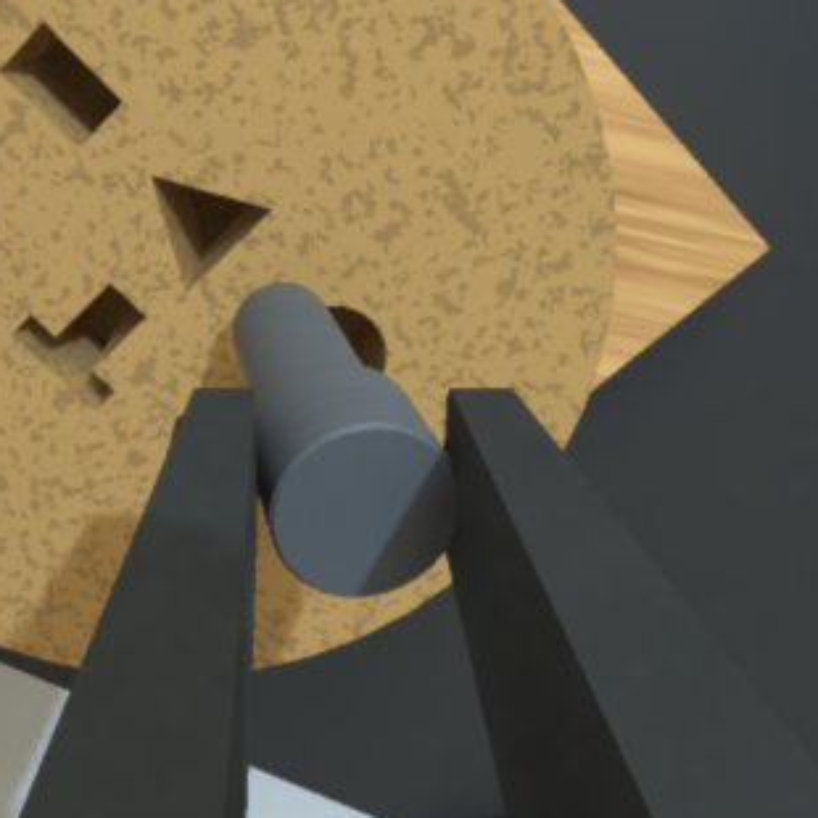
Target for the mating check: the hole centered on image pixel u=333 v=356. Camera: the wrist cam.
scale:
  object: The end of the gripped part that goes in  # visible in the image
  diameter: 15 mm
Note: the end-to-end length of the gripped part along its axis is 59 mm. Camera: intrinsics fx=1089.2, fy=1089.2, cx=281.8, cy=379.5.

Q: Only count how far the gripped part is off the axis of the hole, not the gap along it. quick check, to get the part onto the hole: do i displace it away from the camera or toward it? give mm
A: away from the camera, 6 mm
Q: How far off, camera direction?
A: 6 mm too close to the camera.
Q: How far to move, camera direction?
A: 6 mm away from the camera.
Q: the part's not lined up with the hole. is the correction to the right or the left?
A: to the right
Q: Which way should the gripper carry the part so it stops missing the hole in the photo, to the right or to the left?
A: It should carry it to the right.
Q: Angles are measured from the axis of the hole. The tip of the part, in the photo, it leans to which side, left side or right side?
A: left
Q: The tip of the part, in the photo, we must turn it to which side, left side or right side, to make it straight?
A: right
